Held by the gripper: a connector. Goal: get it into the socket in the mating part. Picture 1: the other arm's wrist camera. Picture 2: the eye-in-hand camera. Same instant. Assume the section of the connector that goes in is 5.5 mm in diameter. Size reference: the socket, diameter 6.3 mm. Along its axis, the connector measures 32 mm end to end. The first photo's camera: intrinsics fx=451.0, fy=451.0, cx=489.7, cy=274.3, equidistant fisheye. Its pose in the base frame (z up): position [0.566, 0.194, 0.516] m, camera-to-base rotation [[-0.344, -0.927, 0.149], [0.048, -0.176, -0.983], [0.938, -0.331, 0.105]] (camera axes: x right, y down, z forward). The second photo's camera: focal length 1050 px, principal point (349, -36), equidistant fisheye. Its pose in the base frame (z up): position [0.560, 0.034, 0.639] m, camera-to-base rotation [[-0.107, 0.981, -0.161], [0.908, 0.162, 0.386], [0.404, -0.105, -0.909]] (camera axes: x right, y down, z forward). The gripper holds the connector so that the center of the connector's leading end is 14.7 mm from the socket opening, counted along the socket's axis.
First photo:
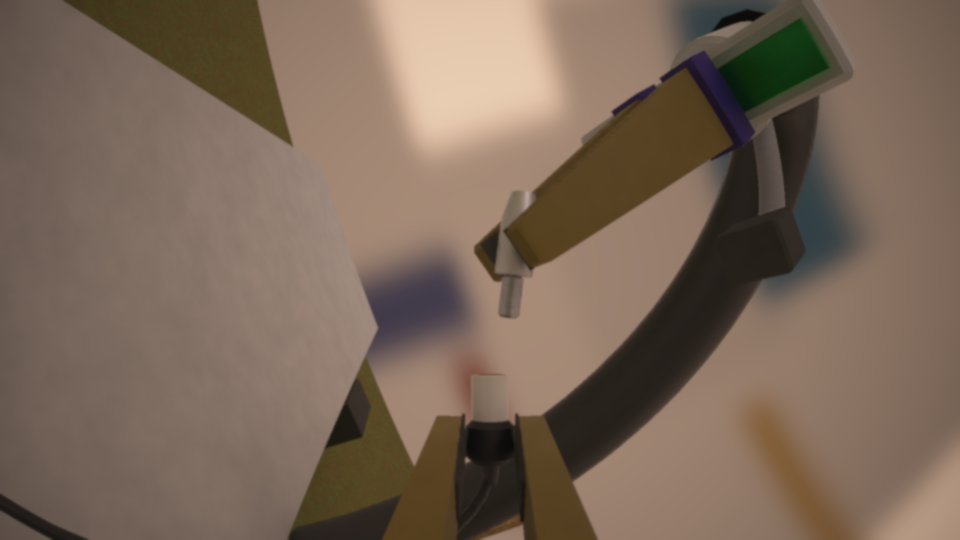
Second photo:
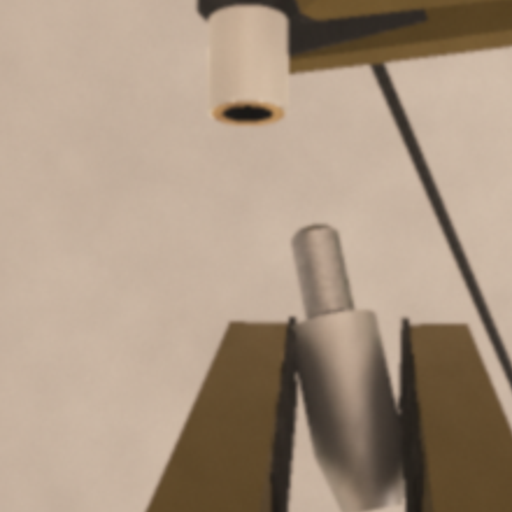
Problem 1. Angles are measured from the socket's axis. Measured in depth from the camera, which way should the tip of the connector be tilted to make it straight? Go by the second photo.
Toward the camera
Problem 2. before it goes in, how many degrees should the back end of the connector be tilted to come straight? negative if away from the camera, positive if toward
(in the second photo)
-4°
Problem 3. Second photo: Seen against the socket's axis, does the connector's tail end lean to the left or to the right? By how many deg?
9 degrees right
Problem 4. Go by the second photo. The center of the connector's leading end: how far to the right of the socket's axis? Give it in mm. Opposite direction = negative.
+7.3
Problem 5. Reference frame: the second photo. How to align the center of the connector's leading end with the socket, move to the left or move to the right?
left
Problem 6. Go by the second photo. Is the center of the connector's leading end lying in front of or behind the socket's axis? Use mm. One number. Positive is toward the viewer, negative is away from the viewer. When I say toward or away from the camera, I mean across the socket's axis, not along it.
+1.7
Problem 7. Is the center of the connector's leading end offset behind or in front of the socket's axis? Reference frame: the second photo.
in front
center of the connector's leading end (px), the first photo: (508, 317)
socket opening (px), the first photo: (490, 374)
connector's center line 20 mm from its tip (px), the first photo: (517, 240)
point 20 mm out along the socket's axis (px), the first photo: (490, 300)
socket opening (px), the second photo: (247, 113)
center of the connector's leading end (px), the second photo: (312, 229)
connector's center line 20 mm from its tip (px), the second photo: (349, 400)
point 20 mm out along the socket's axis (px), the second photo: (249, 278)
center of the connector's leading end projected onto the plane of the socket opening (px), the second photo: (309, 108)
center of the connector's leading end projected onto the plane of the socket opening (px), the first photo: (508, 375)
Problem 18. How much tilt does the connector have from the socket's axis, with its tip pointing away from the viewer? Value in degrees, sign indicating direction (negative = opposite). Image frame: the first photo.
+7
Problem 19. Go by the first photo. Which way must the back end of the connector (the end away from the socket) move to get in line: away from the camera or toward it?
Away from the camera
